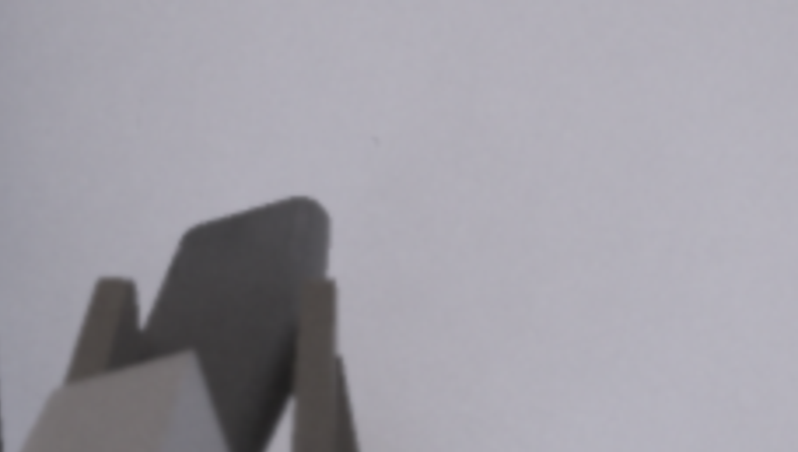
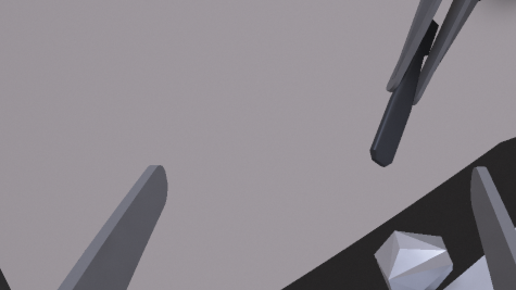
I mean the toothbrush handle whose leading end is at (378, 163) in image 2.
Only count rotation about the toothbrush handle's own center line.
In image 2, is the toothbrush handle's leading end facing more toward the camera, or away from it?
Toward

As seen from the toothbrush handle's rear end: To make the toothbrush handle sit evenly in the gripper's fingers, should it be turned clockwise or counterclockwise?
Clockwise
